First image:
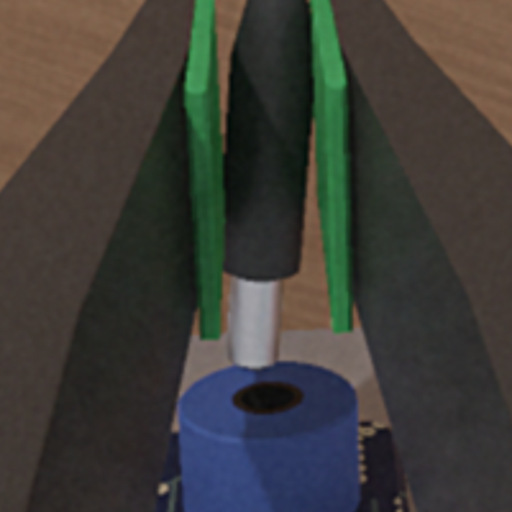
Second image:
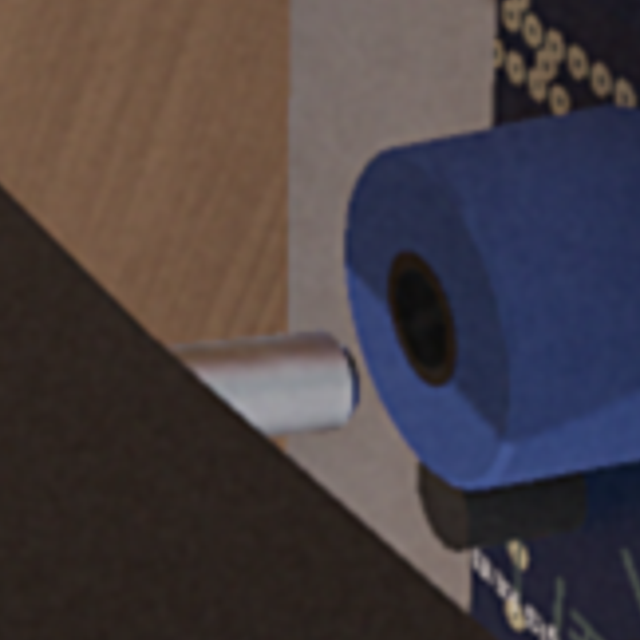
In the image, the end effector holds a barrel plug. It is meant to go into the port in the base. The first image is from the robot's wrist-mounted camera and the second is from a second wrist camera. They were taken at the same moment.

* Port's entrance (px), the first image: (267, 397)
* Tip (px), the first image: (251, 362)
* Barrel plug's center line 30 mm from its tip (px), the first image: (271, 86)
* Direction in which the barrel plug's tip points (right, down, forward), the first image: [-0.10, 0.95, 0.29]
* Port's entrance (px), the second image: (421, 318)
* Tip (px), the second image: (343, 379)
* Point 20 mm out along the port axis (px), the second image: (53, 388)
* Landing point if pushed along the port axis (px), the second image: (440, 360)
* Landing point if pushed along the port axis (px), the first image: (253, 407)
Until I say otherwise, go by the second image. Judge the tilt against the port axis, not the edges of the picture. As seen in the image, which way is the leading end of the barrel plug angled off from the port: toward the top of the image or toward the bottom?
bottom
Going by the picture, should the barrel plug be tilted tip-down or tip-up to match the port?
tip-up
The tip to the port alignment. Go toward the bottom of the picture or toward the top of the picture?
Up
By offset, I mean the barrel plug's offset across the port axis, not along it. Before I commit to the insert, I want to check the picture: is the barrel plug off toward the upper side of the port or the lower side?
It's off toward the lower side in the picture.
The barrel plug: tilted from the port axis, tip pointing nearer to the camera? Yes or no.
No
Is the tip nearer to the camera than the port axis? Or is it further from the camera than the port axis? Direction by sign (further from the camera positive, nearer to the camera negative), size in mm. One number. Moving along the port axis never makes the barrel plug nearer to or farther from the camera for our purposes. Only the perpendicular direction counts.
-0.9
